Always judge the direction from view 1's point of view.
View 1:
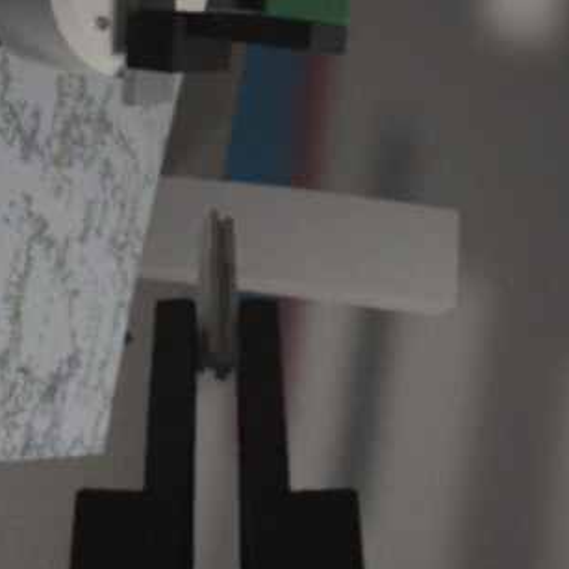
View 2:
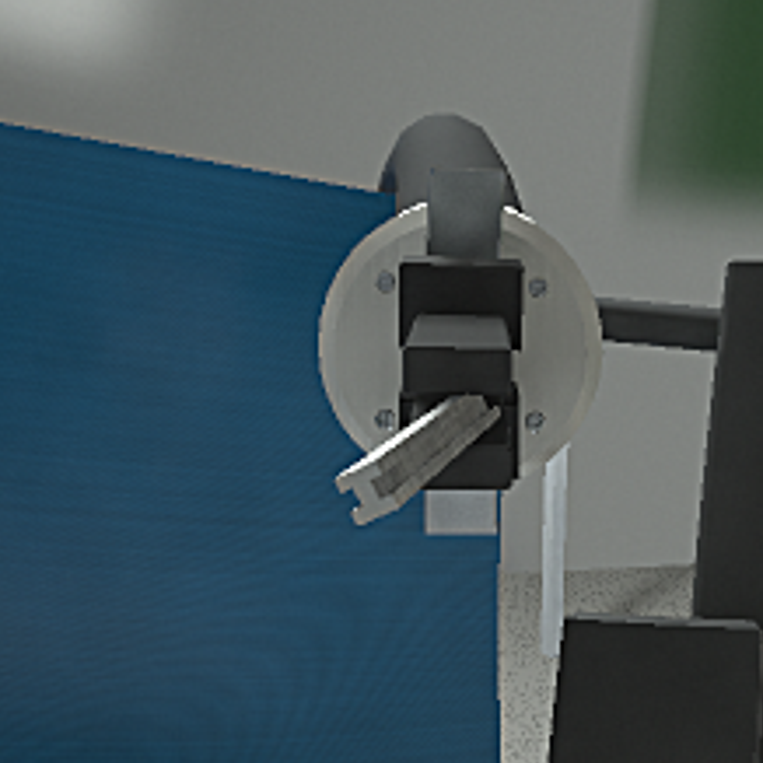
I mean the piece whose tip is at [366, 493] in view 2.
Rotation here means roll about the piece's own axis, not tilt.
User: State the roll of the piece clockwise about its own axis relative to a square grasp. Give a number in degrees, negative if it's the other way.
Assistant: 27.9
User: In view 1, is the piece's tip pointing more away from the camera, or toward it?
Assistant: Away
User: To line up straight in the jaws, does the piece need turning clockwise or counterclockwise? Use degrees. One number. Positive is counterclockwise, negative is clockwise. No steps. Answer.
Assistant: 27.9
